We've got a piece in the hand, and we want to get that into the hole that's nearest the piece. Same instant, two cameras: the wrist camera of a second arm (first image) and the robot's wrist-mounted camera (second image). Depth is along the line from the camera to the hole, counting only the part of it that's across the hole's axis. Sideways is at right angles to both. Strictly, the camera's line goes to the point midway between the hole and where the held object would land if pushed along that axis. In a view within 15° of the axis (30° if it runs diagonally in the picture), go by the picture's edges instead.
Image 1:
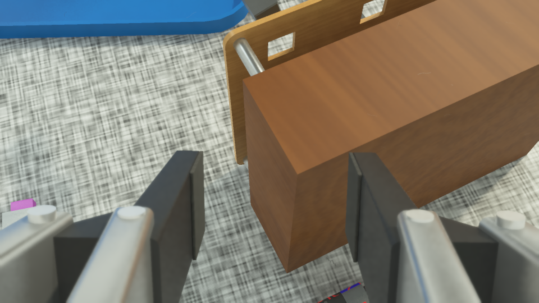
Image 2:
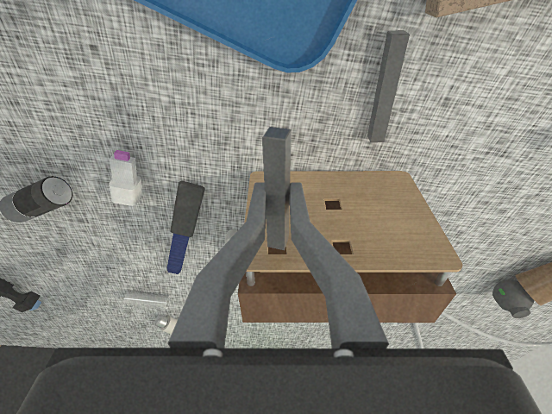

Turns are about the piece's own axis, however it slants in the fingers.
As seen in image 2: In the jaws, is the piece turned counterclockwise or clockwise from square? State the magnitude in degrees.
15.7 degrees clockwise
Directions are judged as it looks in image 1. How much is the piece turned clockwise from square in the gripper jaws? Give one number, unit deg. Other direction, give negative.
-15.7
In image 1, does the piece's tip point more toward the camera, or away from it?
toward
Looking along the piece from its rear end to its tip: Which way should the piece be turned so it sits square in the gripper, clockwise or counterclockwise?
counterclockwise
